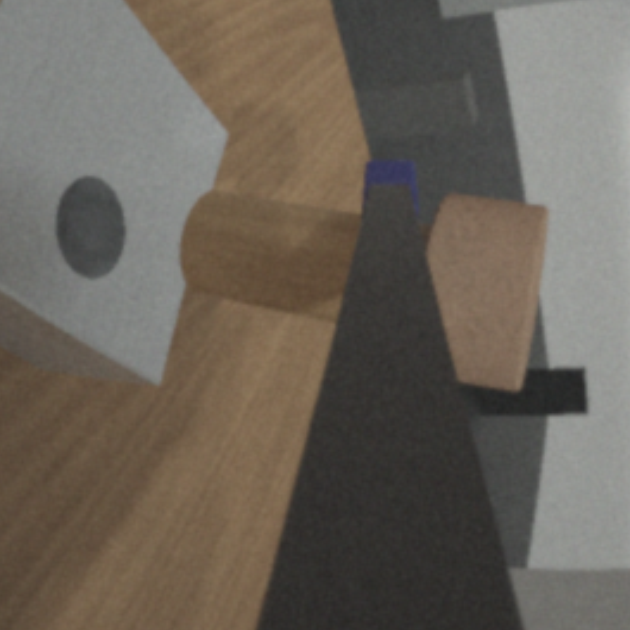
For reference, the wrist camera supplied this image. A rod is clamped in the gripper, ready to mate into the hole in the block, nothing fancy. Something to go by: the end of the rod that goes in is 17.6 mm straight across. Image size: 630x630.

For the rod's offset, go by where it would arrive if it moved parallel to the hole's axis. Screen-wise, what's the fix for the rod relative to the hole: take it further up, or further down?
Take it further up on the screen.

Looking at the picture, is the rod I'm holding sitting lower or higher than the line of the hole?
lower

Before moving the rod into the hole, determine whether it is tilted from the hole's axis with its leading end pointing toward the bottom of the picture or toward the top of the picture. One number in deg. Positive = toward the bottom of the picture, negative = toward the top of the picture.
-12

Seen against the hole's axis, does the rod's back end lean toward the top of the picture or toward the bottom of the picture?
down

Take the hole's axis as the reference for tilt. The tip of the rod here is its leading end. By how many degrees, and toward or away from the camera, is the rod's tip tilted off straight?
4 degrees, toward the camera.

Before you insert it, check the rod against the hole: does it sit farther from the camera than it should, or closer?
Farther

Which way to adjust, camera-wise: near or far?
Near.
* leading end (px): (207, 241)
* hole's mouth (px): (92, 227)
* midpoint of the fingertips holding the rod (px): (389, 242)
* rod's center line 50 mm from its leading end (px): (504, 294)
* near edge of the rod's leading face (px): (179, 244)
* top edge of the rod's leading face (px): (214, 190)
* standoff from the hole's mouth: 25 mm
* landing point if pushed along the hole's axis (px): (100, 244)
